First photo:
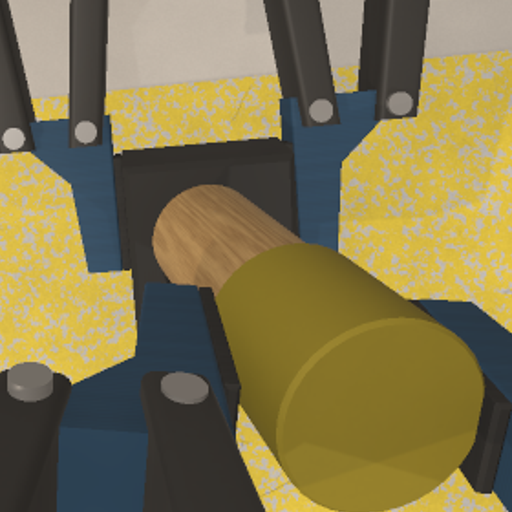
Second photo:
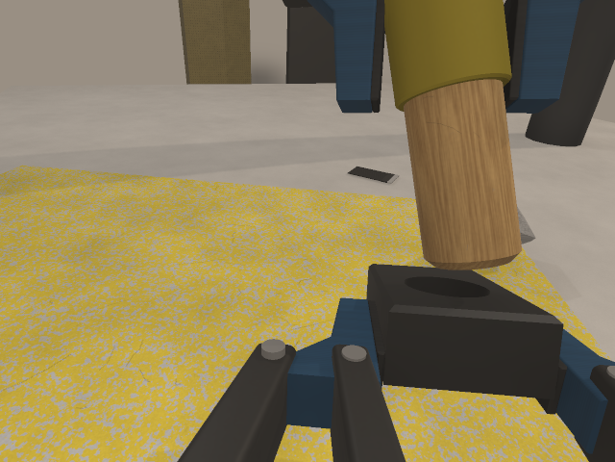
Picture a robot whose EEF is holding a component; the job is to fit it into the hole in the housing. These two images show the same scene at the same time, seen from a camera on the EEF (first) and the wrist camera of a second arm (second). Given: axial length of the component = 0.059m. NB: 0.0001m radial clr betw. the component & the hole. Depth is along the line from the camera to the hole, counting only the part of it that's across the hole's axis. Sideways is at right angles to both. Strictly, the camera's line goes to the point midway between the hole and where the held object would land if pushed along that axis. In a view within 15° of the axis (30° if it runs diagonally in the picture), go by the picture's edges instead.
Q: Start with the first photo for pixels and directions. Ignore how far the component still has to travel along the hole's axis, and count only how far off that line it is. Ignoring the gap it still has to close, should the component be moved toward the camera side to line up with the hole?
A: No

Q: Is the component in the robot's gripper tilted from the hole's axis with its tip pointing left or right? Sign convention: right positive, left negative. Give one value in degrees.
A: -11

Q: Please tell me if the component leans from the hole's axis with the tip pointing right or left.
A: Left
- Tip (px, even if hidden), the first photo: x=202, y=233
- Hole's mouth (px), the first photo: x=212, y=261
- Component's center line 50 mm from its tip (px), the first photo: x=339, y=375
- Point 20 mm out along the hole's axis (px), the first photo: x=228, y=305
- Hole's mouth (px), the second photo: x=445, y=286
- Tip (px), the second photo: x=471, y=262
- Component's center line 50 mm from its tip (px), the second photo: x=442, y=33
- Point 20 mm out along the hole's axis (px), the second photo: x=452, y=206
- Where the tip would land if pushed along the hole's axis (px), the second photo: x=468, y=296
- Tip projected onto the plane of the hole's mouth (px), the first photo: x=197, y=219

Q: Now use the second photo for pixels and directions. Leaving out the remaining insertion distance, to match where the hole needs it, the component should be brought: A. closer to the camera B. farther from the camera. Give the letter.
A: B

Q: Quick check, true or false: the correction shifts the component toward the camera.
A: False
